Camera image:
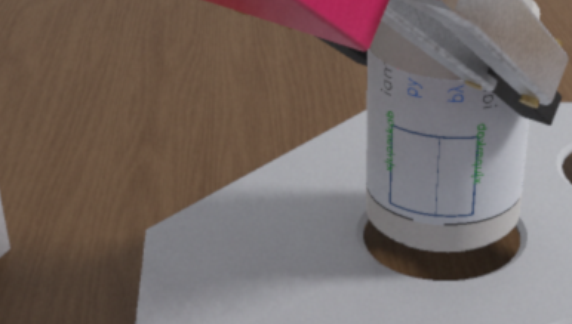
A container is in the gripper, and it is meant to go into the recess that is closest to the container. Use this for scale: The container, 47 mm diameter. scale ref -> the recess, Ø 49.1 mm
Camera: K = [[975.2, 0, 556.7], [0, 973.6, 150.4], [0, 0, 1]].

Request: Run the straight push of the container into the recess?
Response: Yes. It's lined up and straight, so guide it straight in.
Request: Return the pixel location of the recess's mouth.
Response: [442, 231]
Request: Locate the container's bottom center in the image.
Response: [443, 212]
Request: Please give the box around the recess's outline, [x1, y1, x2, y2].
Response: [363, 190, 521, 277]
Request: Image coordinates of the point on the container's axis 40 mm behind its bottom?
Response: [449, 95]
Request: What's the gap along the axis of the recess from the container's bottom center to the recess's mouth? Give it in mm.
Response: 7.0 mm
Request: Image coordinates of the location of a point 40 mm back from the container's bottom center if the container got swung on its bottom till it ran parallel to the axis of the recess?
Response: [450, 95]
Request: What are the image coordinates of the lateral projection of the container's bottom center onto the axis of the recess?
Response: [444, 212]
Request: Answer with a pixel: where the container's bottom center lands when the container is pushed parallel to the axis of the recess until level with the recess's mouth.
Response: [442, 231]
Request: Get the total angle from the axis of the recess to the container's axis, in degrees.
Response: 0°
